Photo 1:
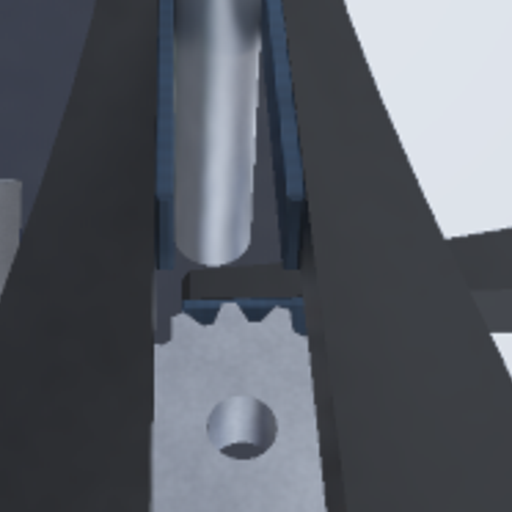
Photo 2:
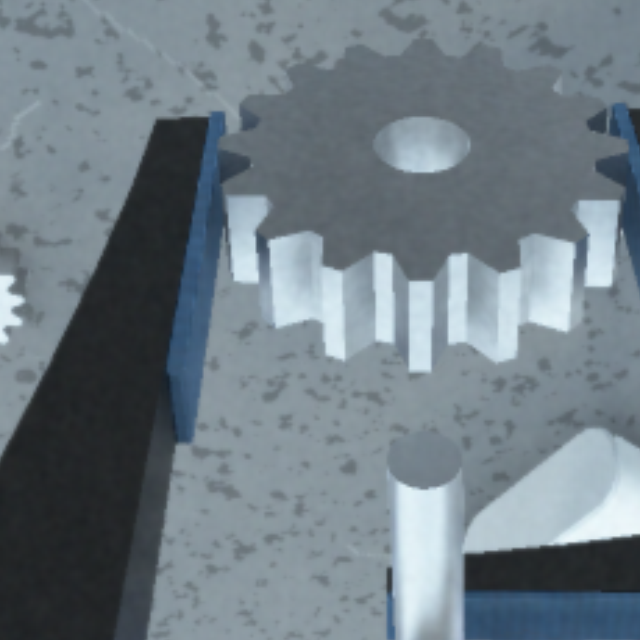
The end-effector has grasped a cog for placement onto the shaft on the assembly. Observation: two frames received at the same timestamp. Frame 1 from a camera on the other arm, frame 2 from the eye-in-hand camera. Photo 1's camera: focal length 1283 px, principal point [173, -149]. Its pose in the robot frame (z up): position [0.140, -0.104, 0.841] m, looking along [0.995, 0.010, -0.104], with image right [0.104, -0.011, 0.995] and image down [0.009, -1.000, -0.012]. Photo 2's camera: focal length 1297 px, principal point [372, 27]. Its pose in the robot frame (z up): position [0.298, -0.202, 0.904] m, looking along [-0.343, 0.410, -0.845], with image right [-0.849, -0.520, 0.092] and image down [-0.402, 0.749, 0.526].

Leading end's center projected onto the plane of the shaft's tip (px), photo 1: [251, 236]
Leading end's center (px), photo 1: [242, 427]
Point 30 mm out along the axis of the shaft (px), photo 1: [206, 450]
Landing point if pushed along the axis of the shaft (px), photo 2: [428, 489]

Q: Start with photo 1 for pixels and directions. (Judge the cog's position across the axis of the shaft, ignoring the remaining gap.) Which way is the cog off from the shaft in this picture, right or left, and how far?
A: Right, 3 mm

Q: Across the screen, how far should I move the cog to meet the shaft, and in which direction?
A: 3 mm to the left
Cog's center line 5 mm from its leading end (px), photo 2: [422, 169]
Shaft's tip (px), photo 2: [424, 459]
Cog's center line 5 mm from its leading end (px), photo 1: [242, 459]
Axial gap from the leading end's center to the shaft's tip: 26 mm

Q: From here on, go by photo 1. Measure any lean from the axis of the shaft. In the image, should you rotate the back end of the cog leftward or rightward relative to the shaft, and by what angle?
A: Leftward, 2°
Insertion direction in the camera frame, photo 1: [0.00, -0.84, -0.54]
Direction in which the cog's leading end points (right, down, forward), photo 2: [0.02, 0.86, 0.50]
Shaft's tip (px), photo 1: [212, 234]
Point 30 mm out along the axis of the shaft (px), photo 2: [415, 153]
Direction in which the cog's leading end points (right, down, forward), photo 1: [-0.04, -0.85, -0.53]
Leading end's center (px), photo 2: [421, 227]

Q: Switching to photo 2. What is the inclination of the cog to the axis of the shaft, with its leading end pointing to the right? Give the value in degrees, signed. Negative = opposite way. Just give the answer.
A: -1
